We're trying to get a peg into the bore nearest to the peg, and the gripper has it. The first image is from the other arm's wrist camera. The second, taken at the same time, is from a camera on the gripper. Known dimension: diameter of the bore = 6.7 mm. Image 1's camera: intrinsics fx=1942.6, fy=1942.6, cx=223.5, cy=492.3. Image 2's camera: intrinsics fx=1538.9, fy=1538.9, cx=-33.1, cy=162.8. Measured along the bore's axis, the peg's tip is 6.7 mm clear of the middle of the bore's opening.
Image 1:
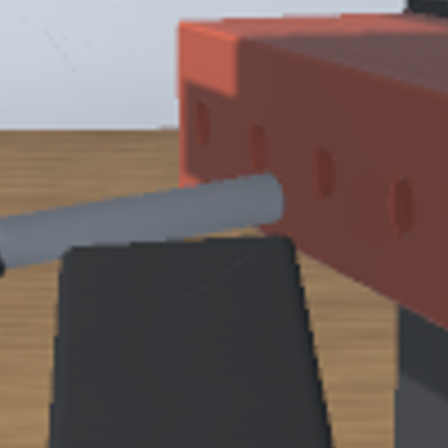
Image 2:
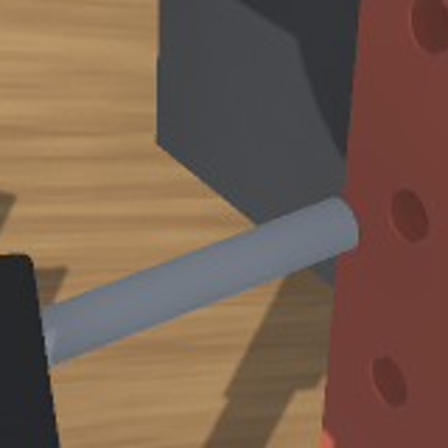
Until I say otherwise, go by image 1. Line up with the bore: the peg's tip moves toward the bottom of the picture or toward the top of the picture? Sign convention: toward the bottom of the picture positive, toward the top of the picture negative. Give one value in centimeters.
-0.25
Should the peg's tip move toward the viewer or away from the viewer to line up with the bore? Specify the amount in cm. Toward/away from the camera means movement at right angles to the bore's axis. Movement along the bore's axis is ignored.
0.05 cm toward
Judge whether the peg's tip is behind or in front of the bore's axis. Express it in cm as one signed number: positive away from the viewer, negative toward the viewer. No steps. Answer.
0.05
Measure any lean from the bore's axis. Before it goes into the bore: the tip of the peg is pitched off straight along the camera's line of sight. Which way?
Away from the lens
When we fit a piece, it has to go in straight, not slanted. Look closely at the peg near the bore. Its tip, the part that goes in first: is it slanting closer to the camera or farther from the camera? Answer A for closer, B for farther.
B
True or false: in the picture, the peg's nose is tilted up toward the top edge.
True
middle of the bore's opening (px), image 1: [323, 174]
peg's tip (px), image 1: [274, 197]
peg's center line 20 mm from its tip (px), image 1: [129, 221]
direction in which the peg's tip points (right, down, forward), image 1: [0.90, -0.21, 0.39]
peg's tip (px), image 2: [345, 221]
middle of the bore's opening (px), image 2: [406, 216]
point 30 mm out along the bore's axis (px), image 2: [183, 291]
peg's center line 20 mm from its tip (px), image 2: [191, 281]
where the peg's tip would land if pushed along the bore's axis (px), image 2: [392, 206]
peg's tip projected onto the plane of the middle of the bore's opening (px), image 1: [322, 194]
